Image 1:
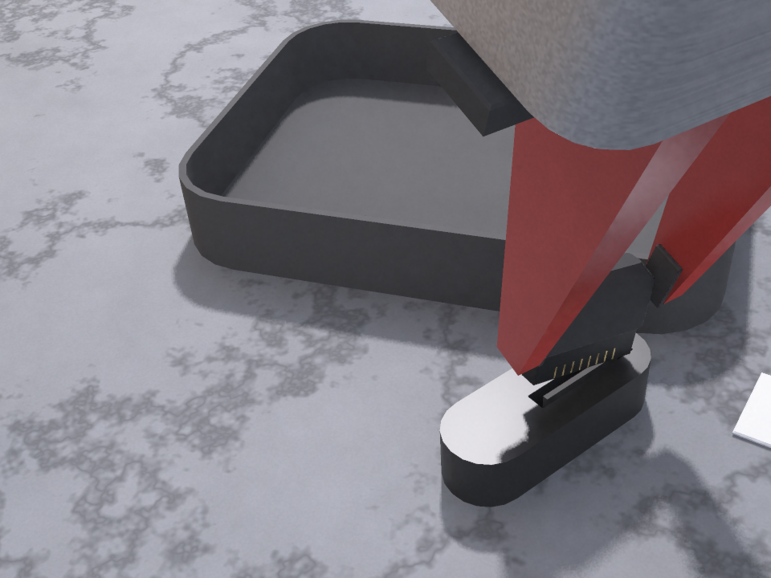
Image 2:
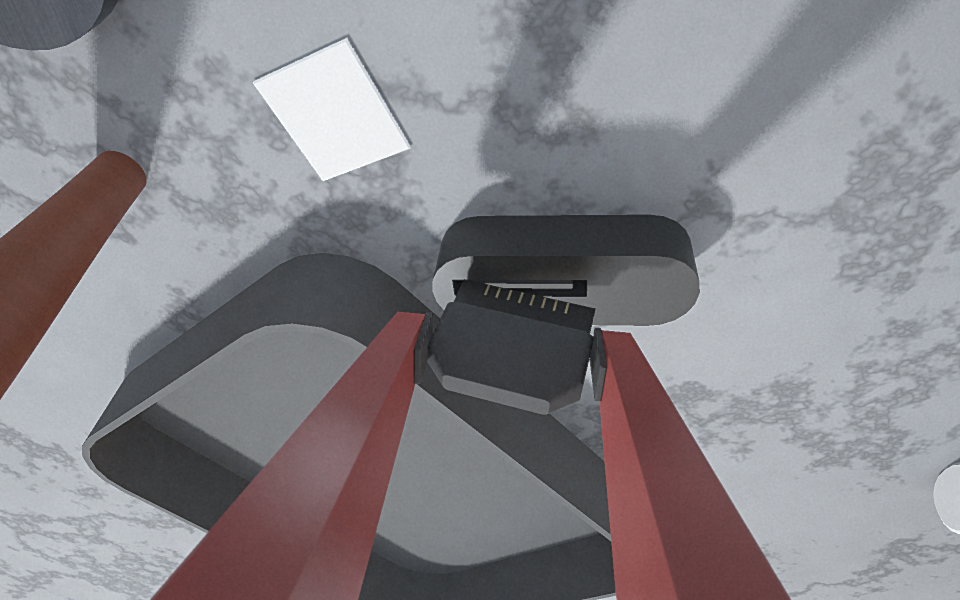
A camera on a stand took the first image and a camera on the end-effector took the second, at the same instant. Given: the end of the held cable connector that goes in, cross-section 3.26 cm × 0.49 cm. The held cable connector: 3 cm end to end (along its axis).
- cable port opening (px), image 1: (581, 372)
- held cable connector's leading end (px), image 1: (576, 364)
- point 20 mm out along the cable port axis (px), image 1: (586, 314)
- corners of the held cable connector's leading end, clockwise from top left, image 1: (521, 375), (617, 344), (630, 354), (533, 386)
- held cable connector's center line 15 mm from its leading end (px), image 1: (588, 316)
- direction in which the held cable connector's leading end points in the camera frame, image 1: [-0.09, 0.84, 0.53]
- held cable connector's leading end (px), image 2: (528, 299)
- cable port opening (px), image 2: (519, 288)
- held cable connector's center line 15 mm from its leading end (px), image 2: (512, 344)
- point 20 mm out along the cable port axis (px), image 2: (514, 348)
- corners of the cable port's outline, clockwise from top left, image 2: (451, 279), (587, 280), (586, 297), (454, 295)
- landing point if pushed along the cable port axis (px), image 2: (528, 287)
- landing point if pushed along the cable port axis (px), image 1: (575, 377)

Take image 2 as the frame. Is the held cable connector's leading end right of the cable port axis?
yes

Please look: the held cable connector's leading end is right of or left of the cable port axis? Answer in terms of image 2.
right

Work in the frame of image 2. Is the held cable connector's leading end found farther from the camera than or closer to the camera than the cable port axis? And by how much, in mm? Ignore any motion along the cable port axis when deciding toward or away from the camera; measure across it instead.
0.5 mm closer

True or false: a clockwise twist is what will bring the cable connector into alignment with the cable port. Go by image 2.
False

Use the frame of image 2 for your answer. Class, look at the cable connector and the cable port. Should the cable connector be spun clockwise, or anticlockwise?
anticlockwise

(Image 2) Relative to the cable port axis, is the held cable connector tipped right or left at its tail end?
left

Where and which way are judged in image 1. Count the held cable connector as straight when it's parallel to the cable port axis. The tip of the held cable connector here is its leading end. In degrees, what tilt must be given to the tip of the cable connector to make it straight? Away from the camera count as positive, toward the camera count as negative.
+9°

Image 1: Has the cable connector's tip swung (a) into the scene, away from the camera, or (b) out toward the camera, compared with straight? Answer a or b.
b
